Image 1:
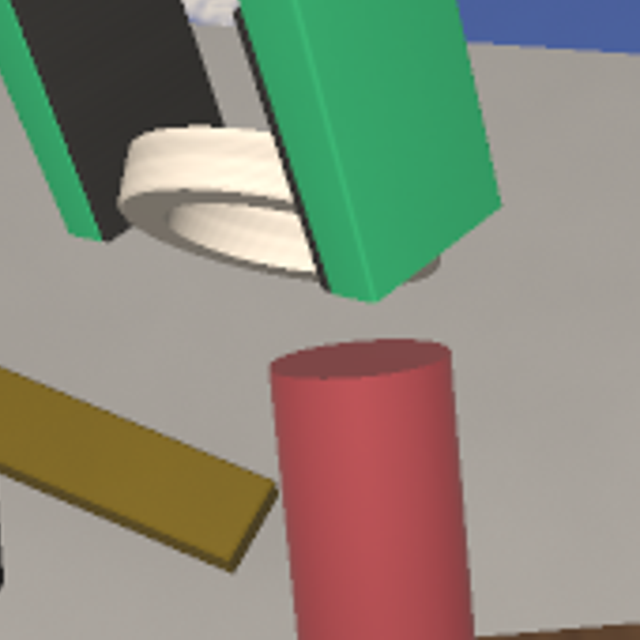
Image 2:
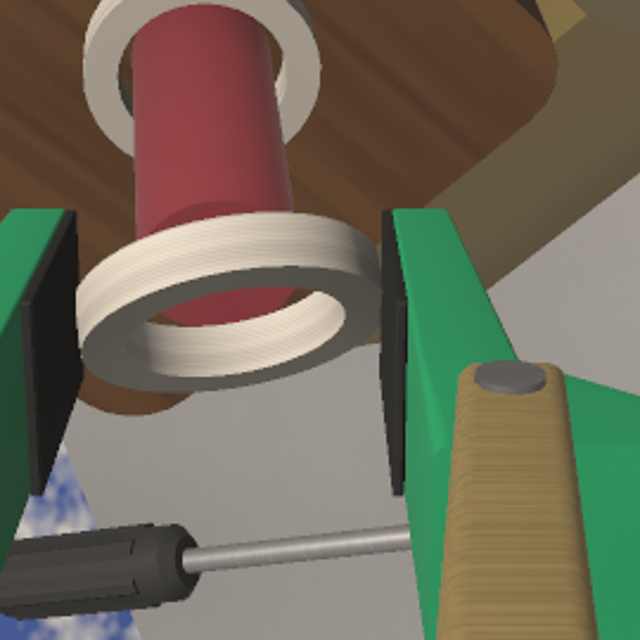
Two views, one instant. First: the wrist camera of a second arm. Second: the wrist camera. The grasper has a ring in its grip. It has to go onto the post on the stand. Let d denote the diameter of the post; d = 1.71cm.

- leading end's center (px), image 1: (279, 240)
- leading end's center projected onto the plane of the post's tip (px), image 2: (219, 203)
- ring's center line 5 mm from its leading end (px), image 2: (235, 330)
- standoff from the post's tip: 12.5 mm
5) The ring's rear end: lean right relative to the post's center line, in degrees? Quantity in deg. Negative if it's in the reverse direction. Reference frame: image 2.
4
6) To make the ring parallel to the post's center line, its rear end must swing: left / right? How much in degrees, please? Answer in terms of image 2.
left, 4°
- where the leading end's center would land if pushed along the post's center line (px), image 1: (293, 376)
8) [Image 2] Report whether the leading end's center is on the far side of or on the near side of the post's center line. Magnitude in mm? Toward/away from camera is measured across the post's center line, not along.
near side, 8.1 mm
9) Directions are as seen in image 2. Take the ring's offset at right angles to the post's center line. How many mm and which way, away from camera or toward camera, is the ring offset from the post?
8.1 mm toward the camera.
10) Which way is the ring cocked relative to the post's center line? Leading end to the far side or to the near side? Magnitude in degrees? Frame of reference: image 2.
near side, 27°
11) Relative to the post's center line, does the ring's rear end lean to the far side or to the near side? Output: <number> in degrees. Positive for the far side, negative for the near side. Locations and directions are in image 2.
27
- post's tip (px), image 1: (359, 358)
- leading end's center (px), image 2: (227, 282)
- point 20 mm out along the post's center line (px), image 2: (231, 400)
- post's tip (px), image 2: (219, 267)
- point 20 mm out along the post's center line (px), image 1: (339, 144)
